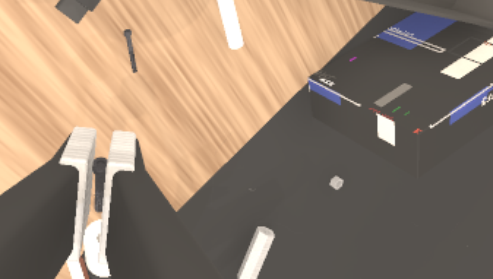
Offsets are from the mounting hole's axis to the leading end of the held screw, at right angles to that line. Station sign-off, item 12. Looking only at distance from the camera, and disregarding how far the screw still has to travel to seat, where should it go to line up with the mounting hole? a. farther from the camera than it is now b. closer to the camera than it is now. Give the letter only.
b
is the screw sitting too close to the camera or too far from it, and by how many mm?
too far from the camera, 0.9 mm
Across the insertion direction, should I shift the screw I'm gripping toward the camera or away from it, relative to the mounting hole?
I should shift it toward the camera.
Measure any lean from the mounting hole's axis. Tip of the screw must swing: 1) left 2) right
2
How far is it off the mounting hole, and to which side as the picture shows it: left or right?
0.8 mm to the left
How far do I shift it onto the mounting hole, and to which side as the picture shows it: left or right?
0.8 mm to the right
